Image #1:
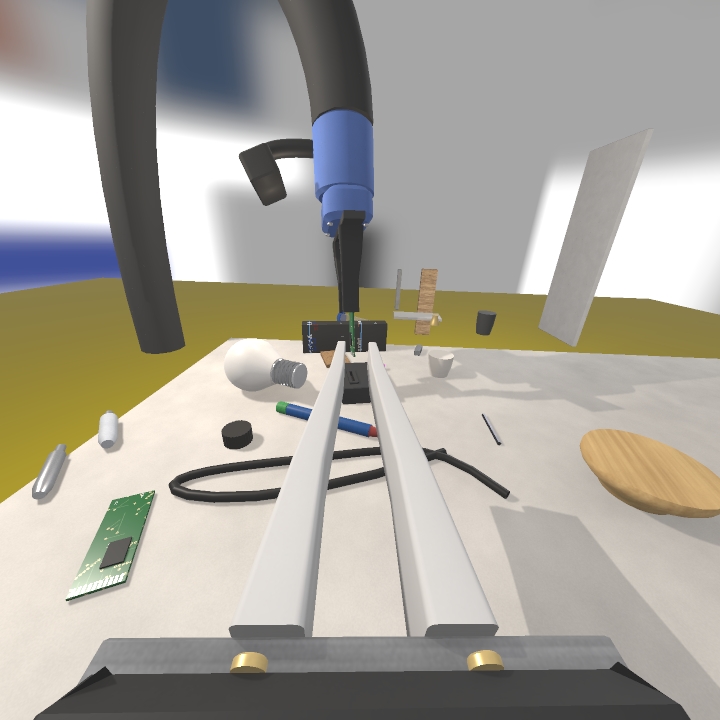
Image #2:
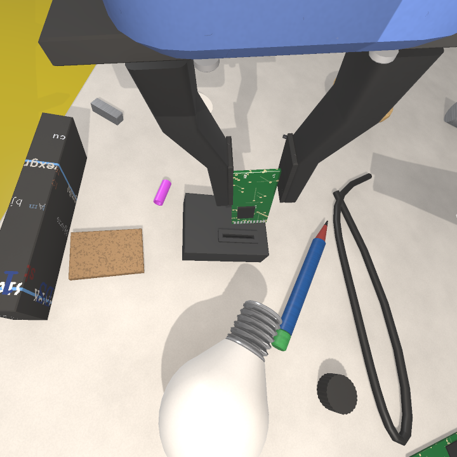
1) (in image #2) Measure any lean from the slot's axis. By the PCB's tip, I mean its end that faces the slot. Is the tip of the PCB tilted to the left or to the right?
The tip is tilted to the right.
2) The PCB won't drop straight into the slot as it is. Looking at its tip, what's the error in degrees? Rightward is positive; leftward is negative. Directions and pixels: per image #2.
+14.8°
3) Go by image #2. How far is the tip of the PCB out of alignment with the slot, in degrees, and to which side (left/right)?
14.8 degrees, right
